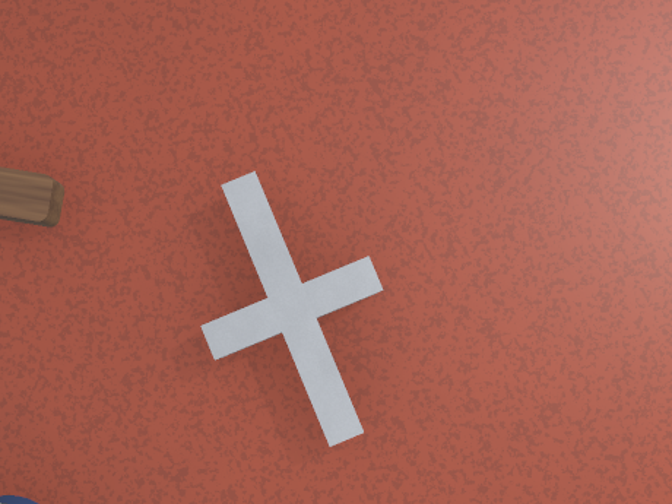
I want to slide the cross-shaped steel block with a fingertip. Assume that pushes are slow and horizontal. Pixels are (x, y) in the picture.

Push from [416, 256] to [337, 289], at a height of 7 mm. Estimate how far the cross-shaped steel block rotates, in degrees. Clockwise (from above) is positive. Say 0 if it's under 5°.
0
